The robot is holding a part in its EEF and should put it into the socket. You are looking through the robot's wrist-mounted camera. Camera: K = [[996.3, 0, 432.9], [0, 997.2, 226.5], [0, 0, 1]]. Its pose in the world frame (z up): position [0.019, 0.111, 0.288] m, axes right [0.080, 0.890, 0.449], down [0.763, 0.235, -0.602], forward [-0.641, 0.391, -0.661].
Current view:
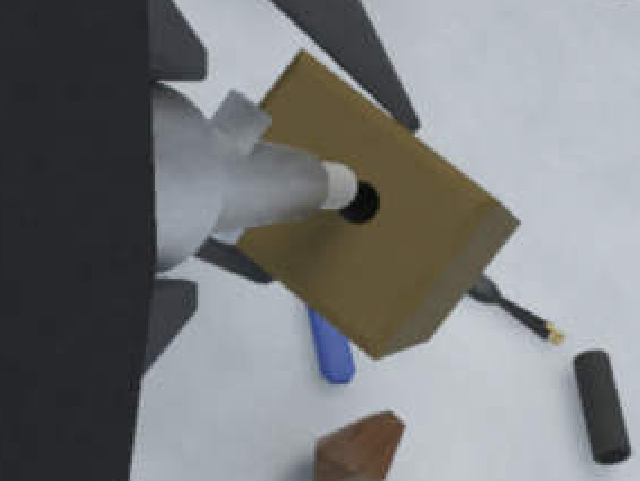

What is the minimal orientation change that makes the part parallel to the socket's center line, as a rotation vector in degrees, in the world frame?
[-4, -5, -1]

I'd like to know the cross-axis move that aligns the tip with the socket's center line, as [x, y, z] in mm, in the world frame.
[1.2, 0.8, -0.4]

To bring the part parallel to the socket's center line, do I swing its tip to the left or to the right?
Left

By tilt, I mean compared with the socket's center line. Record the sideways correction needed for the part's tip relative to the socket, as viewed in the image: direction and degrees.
Left, 4°

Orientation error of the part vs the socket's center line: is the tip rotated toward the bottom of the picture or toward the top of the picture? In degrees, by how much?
Up, 5°

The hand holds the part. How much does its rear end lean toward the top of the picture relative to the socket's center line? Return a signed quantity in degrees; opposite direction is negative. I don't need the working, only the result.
-5

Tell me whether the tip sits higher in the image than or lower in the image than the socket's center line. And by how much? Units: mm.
Higher, 1.3 mm

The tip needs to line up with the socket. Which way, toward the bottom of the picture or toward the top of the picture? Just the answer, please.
Down

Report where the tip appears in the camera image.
(335, 186)

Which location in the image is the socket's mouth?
(358, 202)

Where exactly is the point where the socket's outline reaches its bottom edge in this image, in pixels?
(358, 224)

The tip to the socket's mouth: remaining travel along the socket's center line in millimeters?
Hard to tell from nearly end-on: about 8 to 23 mm. A look from the side would help.

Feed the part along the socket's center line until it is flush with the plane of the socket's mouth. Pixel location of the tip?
(353, 193)

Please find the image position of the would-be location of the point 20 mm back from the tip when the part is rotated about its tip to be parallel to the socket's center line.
(291, 168)
